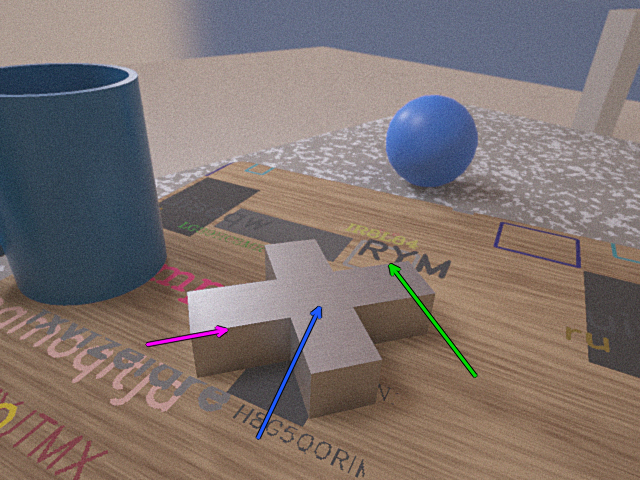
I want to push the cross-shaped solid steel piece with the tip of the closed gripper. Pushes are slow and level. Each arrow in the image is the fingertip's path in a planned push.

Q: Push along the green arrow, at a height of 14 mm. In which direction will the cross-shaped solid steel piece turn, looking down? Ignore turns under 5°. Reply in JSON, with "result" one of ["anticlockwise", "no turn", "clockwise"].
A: {"result": "anticlockwise"}
